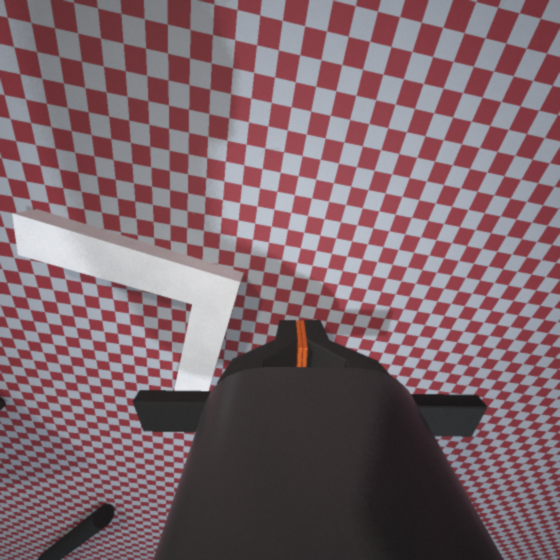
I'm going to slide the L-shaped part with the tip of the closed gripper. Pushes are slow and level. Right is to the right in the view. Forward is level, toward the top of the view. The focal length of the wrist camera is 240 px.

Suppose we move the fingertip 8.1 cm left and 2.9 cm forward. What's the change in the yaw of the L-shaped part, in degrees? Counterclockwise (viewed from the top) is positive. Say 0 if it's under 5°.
22
